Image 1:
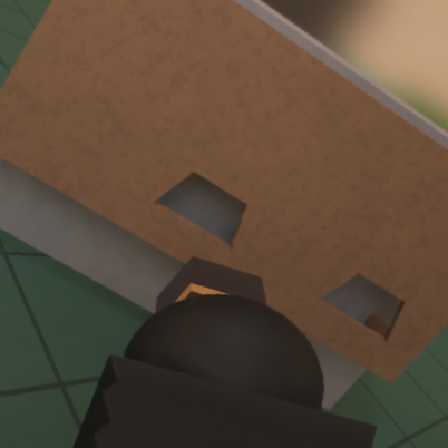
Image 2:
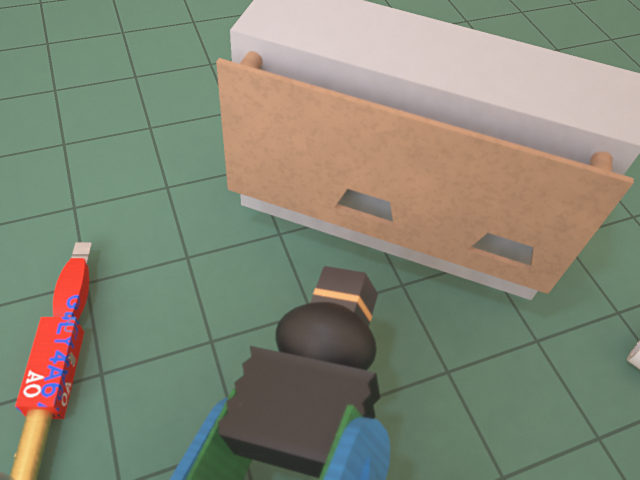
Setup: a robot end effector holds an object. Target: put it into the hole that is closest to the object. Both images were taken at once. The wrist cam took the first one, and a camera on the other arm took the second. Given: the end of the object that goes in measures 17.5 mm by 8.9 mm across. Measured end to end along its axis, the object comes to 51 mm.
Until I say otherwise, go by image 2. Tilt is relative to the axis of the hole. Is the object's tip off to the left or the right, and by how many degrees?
The left, 2°
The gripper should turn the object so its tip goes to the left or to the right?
So the tip goes to the right.
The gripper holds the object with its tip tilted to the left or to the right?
The tip is tilted to the left.
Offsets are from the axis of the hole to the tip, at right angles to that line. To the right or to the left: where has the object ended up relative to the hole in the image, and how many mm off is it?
To the right, 2.5 mm
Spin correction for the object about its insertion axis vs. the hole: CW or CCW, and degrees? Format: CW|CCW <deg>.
CW 13
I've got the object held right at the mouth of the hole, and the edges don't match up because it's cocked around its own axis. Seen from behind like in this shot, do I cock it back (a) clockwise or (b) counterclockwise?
a
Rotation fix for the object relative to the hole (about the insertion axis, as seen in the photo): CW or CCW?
CW
